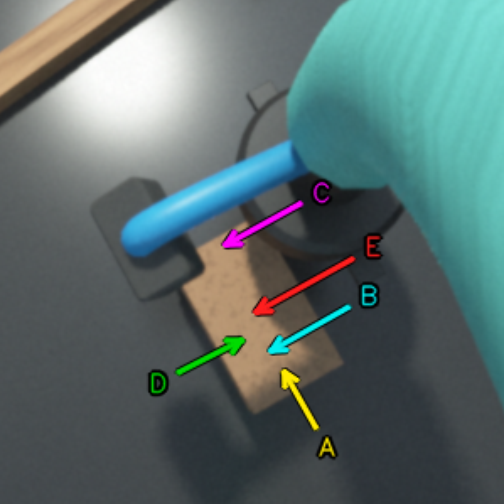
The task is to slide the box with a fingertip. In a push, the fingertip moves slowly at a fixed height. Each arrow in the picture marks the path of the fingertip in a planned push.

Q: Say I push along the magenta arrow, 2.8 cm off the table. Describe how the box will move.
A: It slides, and turns counterclockwise by about 25° (seen from above).
